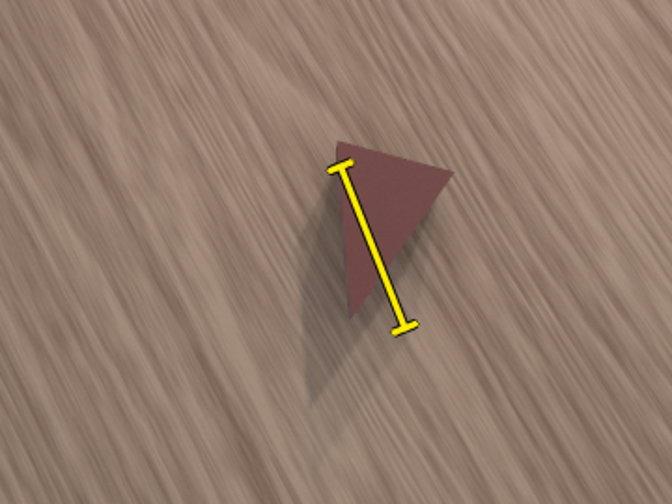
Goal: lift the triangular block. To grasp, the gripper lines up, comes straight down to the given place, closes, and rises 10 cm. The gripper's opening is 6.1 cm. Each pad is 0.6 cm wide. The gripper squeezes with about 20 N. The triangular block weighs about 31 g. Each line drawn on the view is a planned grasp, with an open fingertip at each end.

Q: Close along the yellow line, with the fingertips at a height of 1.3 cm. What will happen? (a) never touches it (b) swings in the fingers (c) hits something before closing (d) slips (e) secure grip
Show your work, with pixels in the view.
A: Open fingertips: [340, 166] and [404, 328]
Way in: a finger hits the triangular block at [349, 149].
Answer: c
